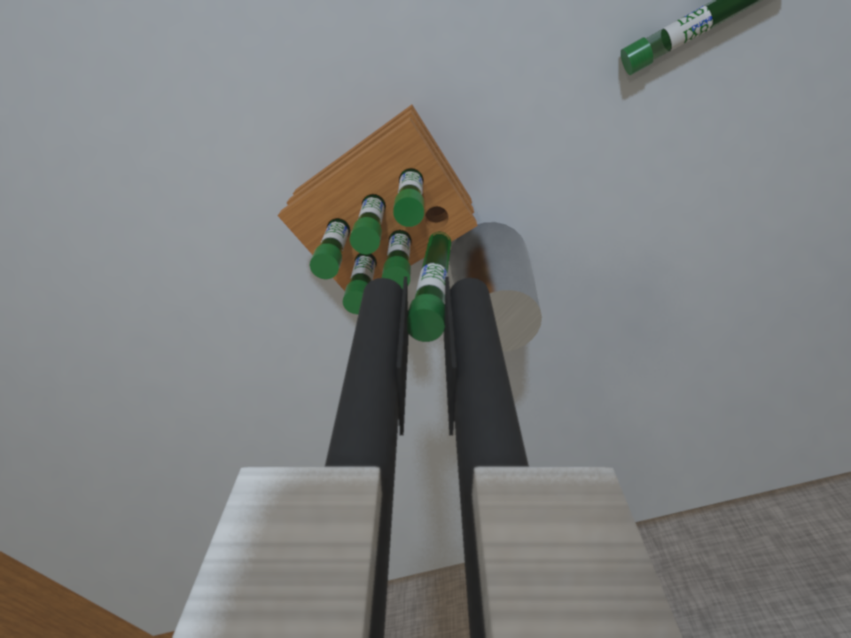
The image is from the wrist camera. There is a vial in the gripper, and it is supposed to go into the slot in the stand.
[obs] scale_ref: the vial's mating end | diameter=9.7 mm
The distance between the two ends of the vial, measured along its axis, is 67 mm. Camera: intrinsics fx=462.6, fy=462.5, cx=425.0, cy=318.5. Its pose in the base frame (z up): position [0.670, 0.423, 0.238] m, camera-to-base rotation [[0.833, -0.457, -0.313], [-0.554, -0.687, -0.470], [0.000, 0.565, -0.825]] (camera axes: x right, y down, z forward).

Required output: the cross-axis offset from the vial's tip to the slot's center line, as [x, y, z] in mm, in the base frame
[-0.1, 1.5, 0.0]
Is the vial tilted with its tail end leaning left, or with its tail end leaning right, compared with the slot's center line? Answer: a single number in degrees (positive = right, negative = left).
-5
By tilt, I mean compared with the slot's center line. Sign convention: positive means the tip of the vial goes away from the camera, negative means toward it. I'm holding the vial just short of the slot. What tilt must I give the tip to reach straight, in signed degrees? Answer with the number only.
-3
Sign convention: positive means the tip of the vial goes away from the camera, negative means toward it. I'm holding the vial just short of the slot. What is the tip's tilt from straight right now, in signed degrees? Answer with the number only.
3
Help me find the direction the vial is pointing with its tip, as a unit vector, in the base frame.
[0.05, -0.10, -0.99]
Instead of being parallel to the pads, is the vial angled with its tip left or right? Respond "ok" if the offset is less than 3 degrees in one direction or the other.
right
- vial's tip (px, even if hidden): (439, 241)
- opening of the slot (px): (436, 217)
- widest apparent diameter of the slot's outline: 24 px
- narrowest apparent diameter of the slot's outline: 22 px
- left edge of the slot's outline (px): (424, 218)
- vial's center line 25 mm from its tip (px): (435, 266)
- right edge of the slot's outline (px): (448, 216)
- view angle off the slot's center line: 22 degrees
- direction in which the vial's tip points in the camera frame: [0.09, -0.52, 0.85]
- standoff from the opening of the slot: 23 mm
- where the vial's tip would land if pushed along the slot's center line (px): (438, 220)
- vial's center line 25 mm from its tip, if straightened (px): (441, 270)
